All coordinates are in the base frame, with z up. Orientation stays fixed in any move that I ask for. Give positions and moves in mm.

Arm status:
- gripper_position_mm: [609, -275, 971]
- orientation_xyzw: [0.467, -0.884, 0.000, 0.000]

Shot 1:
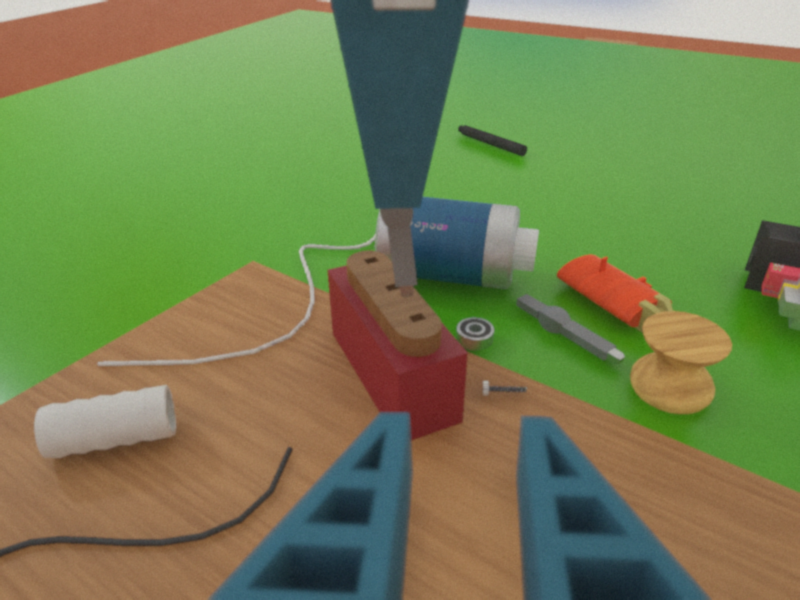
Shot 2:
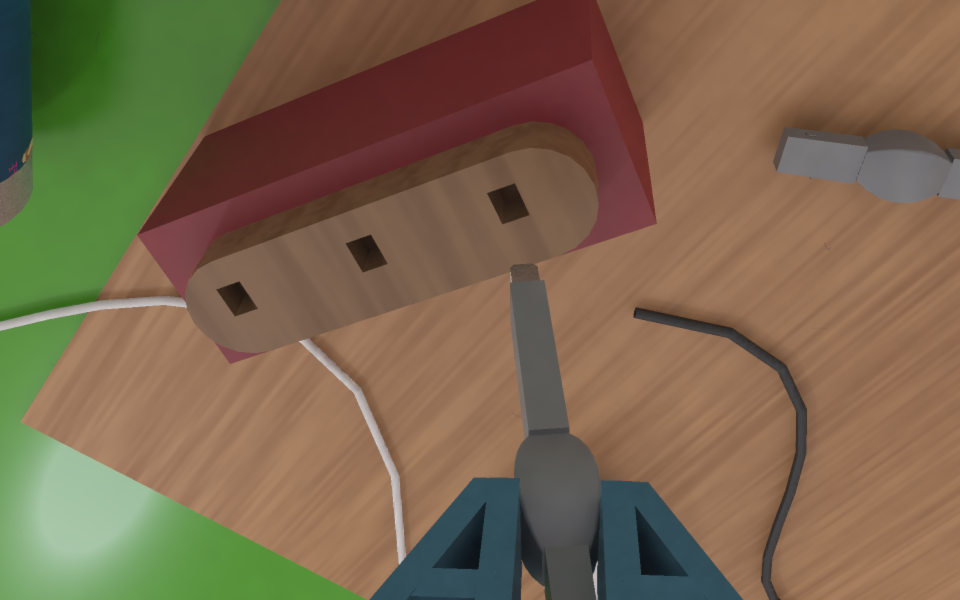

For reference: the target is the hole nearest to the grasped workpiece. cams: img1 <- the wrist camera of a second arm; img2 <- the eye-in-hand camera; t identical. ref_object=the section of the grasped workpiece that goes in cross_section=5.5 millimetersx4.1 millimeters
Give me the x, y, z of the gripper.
[609, -275, 971]

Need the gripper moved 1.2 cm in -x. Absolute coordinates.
[597, -275, 971]

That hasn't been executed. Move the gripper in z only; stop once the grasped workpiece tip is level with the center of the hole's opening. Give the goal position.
[609, -275, 957]
